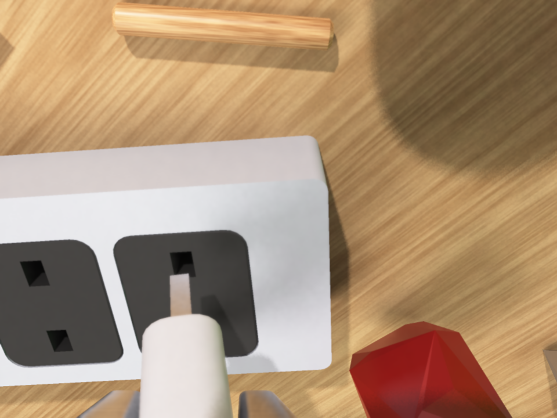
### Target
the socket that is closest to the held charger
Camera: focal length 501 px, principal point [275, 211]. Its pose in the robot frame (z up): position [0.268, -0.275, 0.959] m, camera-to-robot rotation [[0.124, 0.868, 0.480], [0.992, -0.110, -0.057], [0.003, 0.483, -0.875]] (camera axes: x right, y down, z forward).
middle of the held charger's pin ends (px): [184, 320]
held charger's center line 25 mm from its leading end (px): [190, 412]
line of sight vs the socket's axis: 40 degrees
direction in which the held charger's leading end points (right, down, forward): [-0.19, -0.53, 0.83]
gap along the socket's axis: 10.0 mm
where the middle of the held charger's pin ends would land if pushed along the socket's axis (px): [191, 293]
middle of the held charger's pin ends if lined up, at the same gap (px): [183, 327]
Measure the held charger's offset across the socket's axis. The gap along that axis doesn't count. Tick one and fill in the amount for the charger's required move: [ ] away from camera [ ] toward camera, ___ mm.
Away from camera, 2.3 mm
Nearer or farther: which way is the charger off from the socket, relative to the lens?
Nearer
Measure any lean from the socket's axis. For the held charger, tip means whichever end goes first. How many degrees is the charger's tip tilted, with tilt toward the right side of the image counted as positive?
-11°
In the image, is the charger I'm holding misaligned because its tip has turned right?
No
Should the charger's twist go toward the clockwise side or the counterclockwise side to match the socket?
counterclockwise
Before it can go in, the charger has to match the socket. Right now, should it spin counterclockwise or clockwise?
counterclockwise
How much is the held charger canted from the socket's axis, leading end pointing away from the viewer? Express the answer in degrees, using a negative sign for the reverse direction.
-1
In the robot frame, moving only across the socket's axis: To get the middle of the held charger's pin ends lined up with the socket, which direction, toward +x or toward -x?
+x
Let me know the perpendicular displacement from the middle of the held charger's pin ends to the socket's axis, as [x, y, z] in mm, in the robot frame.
[2.2, -0.8, 0.0]
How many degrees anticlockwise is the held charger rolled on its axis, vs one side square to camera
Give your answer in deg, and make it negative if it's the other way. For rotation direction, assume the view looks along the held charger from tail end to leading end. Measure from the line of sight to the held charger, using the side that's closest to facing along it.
3
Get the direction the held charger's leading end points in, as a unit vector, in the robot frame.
[-0.08, -0.18, -0.98]
